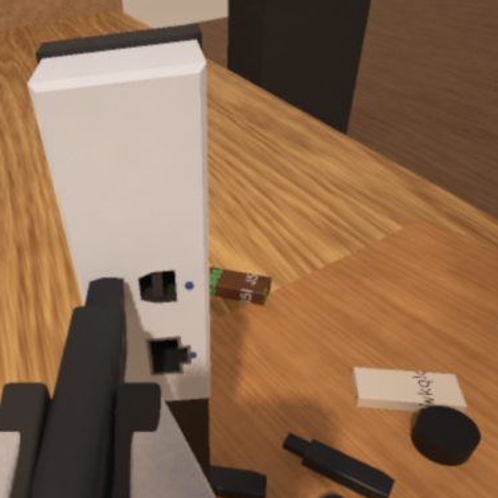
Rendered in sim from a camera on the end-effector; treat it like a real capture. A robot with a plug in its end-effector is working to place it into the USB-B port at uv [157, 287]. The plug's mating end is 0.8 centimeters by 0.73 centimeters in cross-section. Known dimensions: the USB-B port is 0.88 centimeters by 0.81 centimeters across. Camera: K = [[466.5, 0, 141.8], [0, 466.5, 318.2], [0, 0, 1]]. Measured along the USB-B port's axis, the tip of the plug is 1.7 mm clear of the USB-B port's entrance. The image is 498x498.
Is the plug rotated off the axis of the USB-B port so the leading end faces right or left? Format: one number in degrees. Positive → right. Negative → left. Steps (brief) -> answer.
Leading end at [107, 291]
30 mm back along its center line: [89, 405]
If it were straight, that would be at [99, 403]
The difference has a component of 10.6 px left
At about 5.99 px/mm, that's 10.6 / 5.99 = 1.8 mm
Its back end leans asin(1.8 / 30) = 3° that way, so its leading end points right
Final answer: +3
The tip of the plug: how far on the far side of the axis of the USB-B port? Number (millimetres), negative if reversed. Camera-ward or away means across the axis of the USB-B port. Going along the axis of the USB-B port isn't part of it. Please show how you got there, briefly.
Leading end at [107, 291], USB-B port at [157, 287]
Gap along the axis ≈ 1.7 mm
Pushed straight in, it lands at [107, 286]
Its miss has a component of 0.8 px to the near side
Scale that way ≈ 3.63 px/mm
Offset = 0.8 / 3.63 = 0.2 mm
Final answer: -0.2
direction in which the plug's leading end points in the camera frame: [0.05, -0.68, 0.73]
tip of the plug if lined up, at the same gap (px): [158, 292]
